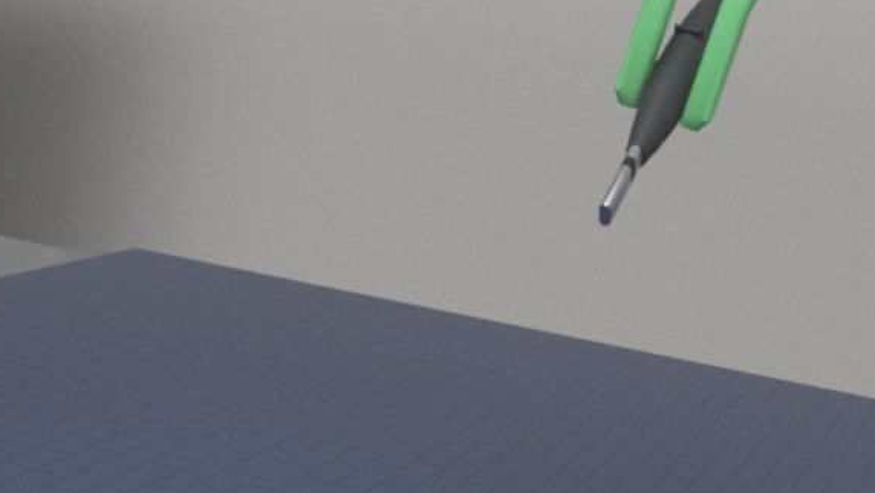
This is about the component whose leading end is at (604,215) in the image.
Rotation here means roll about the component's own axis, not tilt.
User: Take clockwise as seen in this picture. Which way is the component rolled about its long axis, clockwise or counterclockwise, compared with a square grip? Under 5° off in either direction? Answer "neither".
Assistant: counterclockwise
